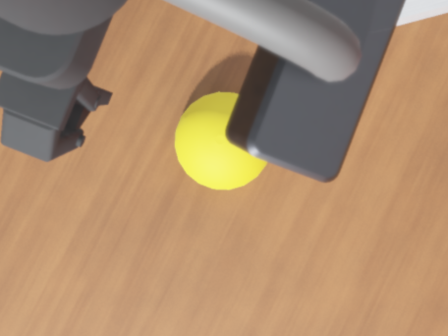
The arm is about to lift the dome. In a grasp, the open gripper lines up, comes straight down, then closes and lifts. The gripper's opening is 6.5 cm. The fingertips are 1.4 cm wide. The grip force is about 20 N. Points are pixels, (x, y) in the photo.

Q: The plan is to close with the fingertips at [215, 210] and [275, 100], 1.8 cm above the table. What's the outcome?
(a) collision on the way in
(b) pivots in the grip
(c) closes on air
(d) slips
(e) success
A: d
